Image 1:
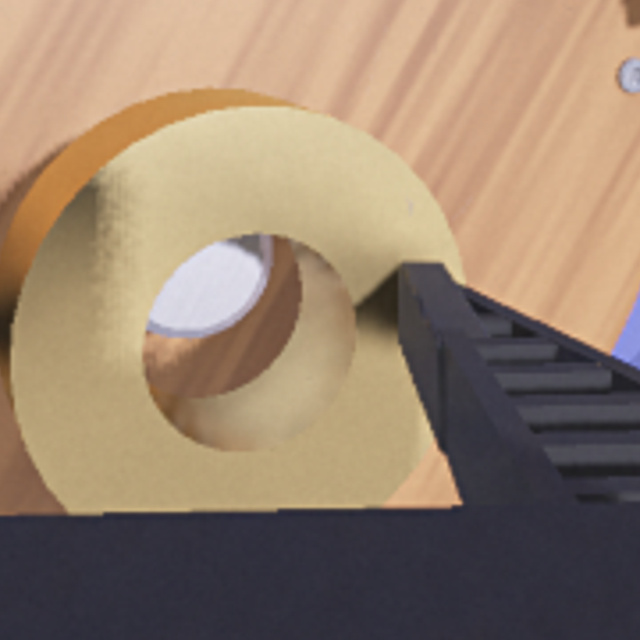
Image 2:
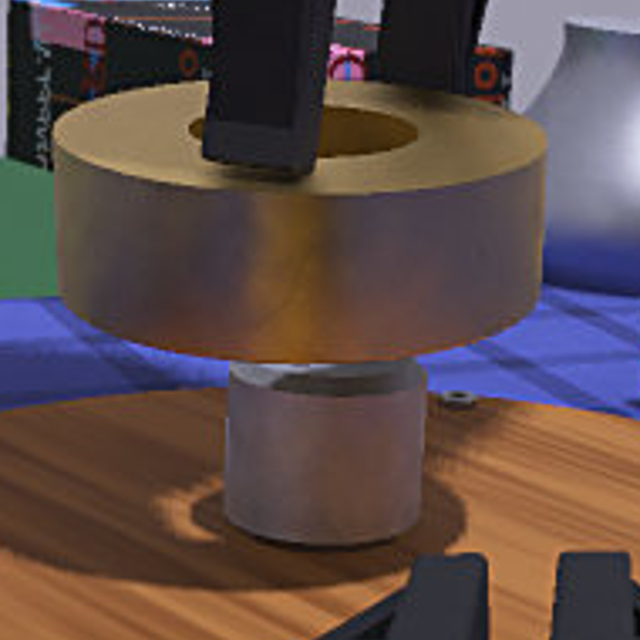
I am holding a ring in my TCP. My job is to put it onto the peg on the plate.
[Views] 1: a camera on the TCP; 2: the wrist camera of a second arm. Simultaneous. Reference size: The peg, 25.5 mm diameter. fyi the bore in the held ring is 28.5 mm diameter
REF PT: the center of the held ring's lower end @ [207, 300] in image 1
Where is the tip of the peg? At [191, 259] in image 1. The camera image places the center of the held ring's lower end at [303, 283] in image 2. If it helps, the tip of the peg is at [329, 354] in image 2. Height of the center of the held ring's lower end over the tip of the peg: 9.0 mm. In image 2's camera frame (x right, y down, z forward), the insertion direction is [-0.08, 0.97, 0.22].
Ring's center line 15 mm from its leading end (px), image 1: [240, 331]
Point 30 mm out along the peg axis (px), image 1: [233, 318]
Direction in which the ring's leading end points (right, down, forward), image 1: [-0.31, -0.13, 0.94]
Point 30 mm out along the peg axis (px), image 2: [341, 122]
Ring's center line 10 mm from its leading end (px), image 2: [304, 207]
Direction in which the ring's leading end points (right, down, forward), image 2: [-0.06, 0.95, 0.31]
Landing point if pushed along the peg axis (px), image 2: [300, 351]
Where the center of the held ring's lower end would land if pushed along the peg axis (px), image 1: [196, 283]
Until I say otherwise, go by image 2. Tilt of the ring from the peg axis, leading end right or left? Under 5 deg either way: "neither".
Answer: neither
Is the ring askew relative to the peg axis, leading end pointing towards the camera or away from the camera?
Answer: Away
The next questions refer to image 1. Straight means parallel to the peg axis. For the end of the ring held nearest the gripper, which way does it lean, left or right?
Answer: right
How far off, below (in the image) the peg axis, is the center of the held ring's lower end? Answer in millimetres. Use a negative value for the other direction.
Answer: 3.7
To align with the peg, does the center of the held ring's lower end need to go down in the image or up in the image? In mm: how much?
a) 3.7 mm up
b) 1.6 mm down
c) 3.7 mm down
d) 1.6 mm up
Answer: a
